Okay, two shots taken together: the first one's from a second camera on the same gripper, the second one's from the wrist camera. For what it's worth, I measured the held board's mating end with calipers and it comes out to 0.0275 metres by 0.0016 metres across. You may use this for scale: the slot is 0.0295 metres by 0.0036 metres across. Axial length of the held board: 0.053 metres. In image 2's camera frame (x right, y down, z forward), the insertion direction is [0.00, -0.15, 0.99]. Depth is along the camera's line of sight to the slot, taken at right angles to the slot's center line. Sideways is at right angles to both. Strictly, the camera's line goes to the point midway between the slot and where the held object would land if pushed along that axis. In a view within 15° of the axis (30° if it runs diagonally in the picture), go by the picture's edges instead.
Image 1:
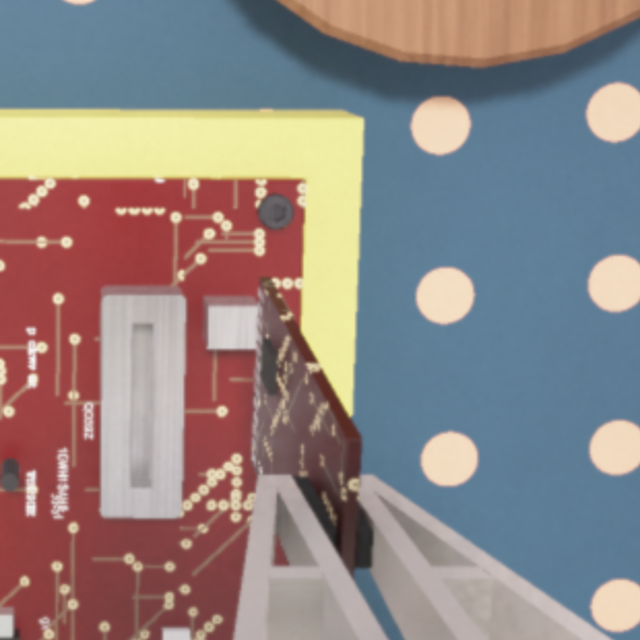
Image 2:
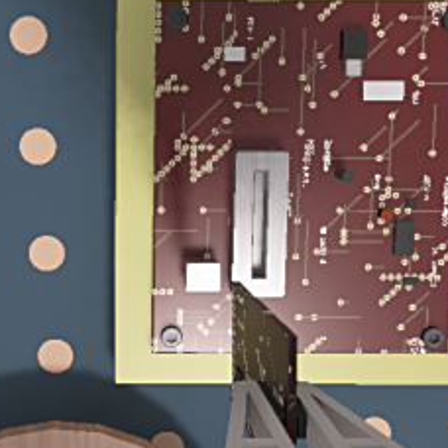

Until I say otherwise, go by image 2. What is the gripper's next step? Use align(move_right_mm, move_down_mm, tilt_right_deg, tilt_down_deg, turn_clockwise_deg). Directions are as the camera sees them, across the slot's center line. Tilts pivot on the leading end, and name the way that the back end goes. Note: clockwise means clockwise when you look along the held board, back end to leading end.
align(13.2, -19.0, 0, 5, 0)
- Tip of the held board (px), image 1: (260, 370)
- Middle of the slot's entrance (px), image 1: (142, 407)
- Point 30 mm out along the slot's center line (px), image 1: (158, 471)
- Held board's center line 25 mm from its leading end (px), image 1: (294, 446)
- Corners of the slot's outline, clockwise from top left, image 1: (133, 325), (154, 325), (151, 488), (131, 488)
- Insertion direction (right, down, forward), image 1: [0.00, -0.15, 0.99]
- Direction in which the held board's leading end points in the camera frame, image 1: [0.00, -0.23, 0.97]
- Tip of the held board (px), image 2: (235, 340)
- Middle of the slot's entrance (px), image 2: (260, 225)
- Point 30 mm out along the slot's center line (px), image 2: (285, 248)
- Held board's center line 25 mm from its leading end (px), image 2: (257, 372)
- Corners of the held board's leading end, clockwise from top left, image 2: (232, 280), (239, 280), (238, 400), (231, 400)
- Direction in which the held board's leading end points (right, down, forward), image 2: [0.00, -0.07, 1.00]
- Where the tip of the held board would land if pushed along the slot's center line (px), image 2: (210, 293)
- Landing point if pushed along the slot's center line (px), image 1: (220, 300)
